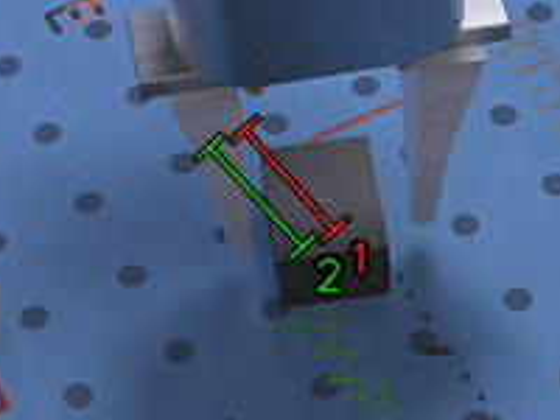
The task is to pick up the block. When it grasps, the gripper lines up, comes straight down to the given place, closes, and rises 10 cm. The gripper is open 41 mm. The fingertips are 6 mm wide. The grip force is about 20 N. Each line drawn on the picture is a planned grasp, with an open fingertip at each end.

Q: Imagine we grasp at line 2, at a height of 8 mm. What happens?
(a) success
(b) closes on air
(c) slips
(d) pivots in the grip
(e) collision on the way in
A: e
